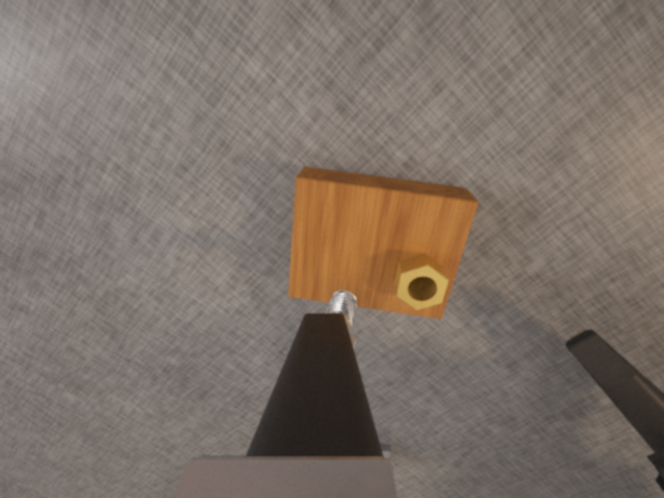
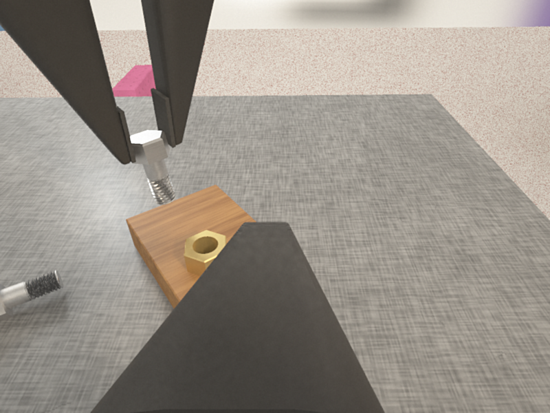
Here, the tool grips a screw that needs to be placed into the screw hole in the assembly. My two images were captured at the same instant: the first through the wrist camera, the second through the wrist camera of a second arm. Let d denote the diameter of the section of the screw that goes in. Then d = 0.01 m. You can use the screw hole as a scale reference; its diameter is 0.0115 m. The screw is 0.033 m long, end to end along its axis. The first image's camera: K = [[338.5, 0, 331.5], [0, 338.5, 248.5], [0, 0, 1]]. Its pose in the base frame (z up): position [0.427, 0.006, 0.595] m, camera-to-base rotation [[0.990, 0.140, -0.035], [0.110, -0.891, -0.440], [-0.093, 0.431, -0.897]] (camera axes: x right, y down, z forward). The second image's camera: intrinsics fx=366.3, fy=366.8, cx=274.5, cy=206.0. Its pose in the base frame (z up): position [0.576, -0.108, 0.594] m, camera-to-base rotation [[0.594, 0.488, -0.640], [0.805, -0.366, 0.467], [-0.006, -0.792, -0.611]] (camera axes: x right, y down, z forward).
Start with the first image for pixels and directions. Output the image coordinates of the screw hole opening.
(422, 288)
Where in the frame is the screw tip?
(344, 300)
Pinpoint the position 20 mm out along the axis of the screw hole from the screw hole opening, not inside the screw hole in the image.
(431, 320)
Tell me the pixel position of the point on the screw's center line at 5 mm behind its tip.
(341, 308)
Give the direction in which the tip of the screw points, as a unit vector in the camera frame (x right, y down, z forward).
[0.22, -0.45, 0.87]
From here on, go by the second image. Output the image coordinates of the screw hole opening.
(205, 244)
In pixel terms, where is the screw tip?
(165, 199)
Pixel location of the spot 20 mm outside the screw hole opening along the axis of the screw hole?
(199, 210)
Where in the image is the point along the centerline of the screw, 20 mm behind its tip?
(153, 162)
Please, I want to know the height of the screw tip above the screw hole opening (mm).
9.4
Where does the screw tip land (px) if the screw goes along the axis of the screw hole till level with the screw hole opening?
(169, 215)
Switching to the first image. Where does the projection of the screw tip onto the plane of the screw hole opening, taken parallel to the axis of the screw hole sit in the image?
(345, 287)
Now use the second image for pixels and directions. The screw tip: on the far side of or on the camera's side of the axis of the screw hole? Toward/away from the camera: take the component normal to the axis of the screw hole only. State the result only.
far side
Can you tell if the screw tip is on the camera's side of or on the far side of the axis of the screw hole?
far side
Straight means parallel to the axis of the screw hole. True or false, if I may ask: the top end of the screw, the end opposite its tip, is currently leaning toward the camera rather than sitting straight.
False
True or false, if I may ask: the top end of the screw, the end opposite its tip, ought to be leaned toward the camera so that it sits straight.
True
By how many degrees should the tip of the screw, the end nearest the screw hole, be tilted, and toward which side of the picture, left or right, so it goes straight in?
4° to the left
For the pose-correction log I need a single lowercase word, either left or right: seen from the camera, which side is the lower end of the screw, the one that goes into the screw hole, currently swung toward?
right
